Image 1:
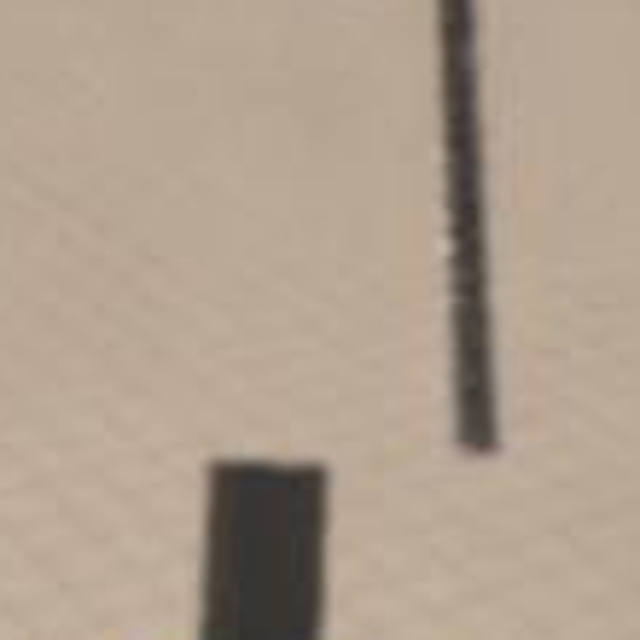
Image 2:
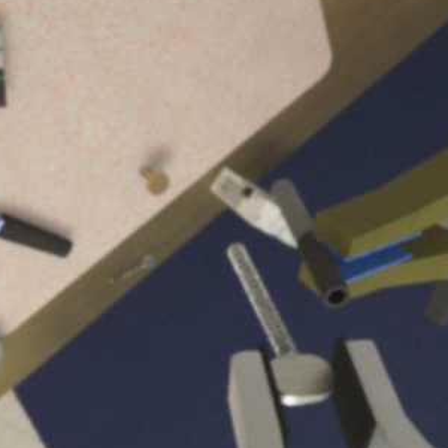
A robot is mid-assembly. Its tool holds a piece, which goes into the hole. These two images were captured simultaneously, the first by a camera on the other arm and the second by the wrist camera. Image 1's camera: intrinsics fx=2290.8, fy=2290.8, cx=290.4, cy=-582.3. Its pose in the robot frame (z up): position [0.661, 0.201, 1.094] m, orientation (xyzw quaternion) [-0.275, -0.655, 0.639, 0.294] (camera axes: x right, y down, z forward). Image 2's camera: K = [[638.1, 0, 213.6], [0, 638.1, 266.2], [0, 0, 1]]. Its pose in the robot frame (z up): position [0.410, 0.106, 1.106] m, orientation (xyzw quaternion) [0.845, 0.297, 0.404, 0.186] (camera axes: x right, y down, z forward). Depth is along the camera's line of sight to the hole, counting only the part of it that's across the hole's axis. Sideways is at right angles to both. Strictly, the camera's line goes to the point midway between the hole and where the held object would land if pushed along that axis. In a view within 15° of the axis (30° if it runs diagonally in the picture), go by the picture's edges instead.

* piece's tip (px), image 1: (477, 457)
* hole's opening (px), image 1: (268, 461)
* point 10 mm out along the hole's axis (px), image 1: (275, 284)
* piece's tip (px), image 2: (235, 249)
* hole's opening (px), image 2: (337, 297)
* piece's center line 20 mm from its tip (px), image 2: (265, 309)
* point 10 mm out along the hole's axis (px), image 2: (350, 323)
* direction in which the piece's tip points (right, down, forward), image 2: [-0.29, -0.65, 0.70]
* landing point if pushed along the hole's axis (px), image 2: (234, 246)
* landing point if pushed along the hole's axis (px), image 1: (477, 472)
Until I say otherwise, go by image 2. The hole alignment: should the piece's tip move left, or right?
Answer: right
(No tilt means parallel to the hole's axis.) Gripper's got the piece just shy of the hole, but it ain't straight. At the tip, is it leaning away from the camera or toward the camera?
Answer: Toward
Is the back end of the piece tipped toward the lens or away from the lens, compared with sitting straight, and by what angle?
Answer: Away from the lens, 7.3°
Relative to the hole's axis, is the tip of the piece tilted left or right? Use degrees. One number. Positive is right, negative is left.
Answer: -4.6
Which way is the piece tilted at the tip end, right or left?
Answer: Left
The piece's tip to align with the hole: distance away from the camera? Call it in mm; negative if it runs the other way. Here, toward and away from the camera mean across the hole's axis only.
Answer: +28.2
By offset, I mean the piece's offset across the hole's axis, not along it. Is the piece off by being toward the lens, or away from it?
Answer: Toward the lens, 28.2 mm.
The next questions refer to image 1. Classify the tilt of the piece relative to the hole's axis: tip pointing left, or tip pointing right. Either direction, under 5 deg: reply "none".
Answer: none
